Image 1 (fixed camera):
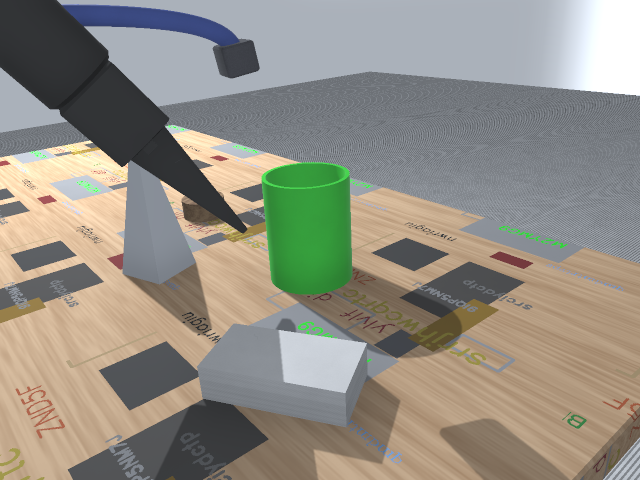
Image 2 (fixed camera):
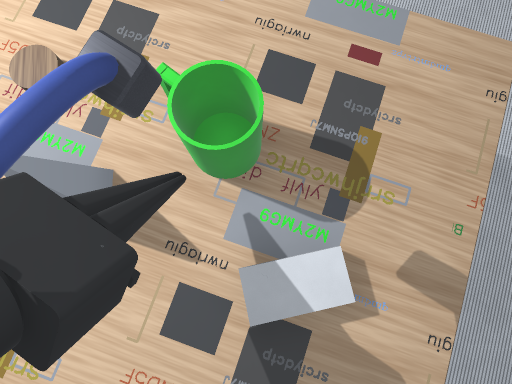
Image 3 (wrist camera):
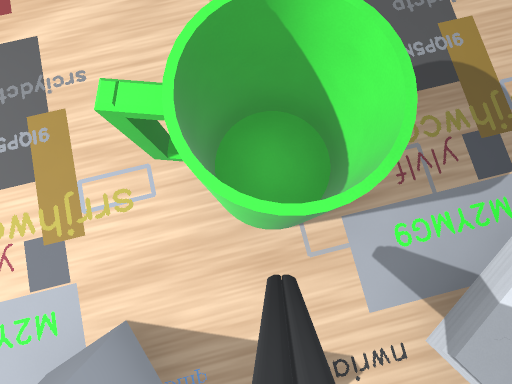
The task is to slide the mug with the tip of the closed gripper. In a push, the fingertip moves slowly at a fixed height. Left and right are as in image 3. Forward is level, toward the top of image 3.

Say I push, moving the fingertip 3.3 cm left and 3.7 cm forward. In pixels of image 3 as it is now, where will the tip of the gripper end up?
(200, 187)

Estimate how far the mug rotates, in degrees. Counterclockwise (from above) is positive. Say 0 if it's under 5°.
-9

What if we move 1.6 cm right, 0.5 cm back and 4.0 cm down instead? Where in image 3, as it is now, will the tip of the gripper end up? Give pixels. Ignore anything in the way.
(304, 279)

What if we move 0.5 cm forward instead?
(280, 266)

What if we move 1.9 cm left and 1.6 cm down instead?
(236, 275)

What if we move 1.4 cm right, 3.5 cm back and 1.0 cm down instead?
(315, 365)
